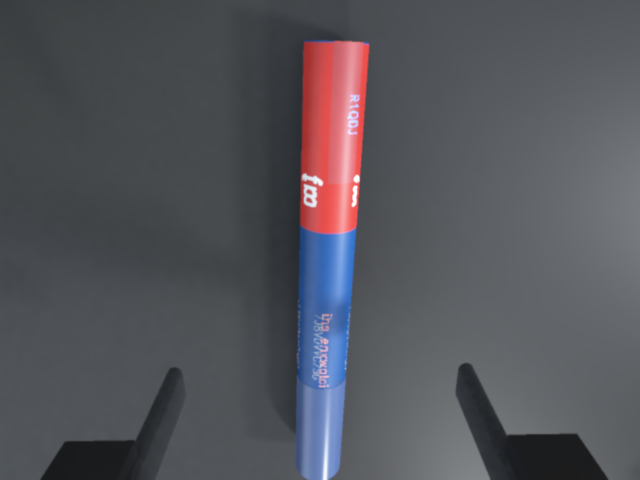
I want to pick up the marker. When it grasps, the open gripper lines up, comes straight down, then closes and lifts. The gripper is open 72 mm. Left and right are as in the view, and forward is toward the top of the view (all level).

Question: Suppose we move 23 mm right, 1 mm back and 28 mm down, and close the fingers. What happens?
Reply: It's held firmly, and lifts cleanly.

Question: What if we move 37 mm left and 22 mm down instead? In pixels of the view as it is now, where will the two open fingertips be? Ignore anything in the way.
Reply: [86, 335] and [318, 331]

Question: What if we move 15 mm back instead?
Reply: [191, 425] and [449, 421]

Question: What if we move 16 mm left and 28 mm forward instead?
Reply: [108, 290] and [405, 286]
